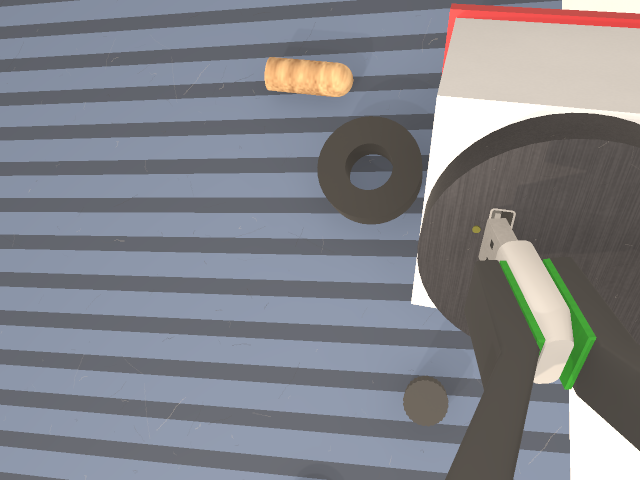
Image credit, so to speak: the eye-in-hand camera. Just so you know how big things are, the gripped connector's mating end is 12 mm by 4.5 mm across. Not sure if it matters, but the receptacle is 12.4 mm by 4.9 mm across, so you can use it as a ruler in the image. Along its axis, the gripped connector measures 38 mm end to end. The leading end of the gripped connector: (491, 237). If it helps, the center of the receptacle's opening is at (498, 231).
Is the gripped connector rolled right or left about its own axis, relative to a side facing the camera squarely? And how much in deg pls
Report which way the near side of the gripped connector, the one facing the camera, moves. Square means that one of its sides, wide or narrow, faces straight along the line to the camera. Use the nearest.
30° right
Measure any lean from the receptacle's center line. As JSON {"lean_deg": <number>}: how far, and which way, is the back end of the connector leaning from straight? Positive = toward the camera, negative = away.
{"lean_deg": -4}
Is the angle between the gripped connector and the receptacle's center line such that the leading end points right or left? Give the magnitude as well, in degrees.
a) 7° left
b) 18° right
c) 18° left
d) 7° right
c
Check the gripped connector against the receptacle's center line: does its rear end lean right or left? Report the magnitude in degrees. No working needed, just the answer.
18° right
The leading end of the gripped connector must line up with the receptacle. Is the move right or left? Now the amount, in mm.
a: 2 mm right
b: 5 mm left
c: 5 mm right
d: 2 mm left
a
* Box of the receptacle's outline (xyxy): [483, 209, 514, 252]
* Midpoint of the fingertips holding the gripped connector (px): (516, 285)
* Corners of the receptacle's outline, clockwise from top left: (492, 209), (514, 212), (503, 252), (483, 250)
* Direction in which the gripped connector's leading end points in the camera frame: [-0.06, -0.63, 0.77]
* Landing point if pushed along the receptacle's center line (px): (491, 230)
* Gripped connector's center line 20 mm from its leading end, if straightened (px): (489, 293)
